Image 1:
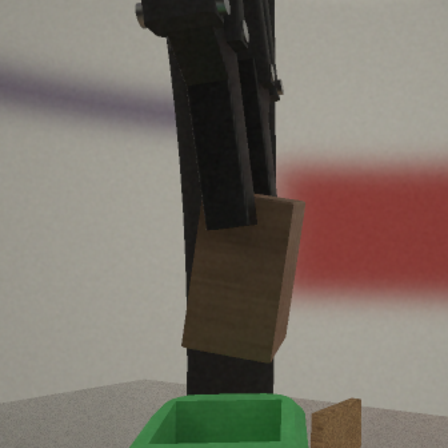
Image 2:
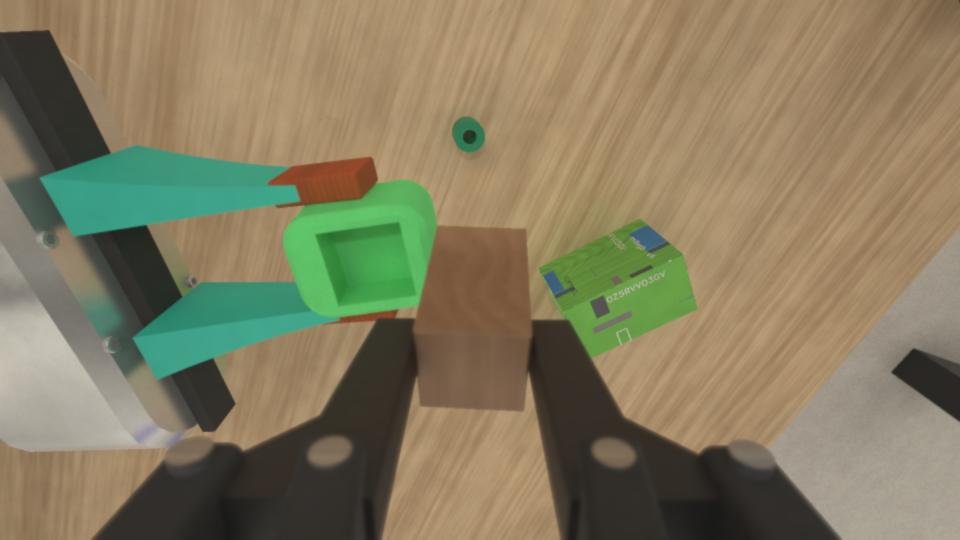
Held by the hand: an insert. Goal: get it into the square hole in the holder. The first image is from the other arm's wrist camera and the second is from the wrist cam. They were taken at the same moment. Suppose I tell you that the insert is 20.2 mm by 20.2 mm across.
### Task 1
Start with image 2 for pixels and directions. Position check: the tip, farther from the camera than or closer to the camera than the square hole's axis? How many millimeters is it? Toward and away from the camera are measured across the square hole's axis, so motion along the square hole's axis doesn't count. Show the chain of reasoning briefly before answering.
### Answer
Image 2: tip at (481, 262), square hole at (367, 265)
Image 1: tip at (237, 342), square hole at (222, 419)
Let g be the gap along the axis, d the offset away from image 2's camera, and s the offset to the right in image 2
s ≈ 27.3 mm
In image 2 it looks -10.5 mm out along the axis: 0.48 g + 0.85 d - 0.19 s = -10.5
In image 1 it looks 16.6 mm out along the axis: 0.94 g - 0.15 d + 0.29 s = 16.6
Solving: g = 7.6 mm, d = -10.5 mm
So: Closer, 10.5 mm
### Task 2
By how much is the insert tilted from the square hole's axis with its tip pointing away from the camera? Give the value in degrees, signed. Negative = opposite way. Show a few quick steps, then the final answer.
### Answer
Tip at (481, 262)
30 mm back along its center line: (473, 353)
If it were straight, that would be at (485, 334)
The difference has a component of 21.9 px farther from the camera
At about 4.44 px/mm, that's 21.9 / 4.44 = 4.9 mm
Its tail end leans asin(4.9 / 30) = 9° that way, so its tip points closer to the camera
So: -9
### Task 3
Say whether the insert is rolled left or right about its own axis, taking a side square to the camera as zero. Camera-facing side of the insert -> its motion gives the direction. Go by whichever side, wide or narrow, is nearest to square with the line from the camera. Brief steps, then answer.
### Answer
Across its tip, its midline runs from (440, 260) to (521, 263)
Square to the camera, that would run from (440, 259) to (521, 265)
So it's rolled about 3° left
So: Left
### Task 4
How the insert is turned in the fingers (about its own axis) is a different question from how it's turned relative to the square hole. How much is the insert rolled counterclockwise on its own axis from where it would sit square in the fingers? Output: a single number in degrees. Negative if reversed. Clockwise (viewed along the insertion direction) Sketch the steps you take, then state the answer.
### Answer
Across its tip, its midline runs from (440, 260) to (521, 263)
Square in the fingers, that would run from (440, 260) to (521, 264)
So it's rolled about 0°
So: 0
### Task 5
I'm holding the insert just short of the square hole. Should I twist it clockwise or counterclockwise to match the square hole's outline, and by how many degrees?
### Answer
Counterclockwise, 9 degrees.
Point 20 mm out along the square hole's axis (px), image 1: (223, 307)
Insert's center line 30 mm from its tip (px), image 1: (255, 218)
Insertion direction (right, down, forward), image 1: [0.00, 1.00, -0.05]
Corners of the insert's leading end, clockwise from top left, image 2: (439, 226), (524, 229), (518, 295), (442, 292)
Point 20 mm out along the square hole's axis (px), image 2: (351, 307)
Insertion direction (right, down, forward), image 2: [-0.03, -0.46, 0.89]
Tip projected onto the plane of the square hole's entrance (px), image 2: (480, 249)
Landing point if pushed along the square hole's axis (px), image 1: (236, 374)
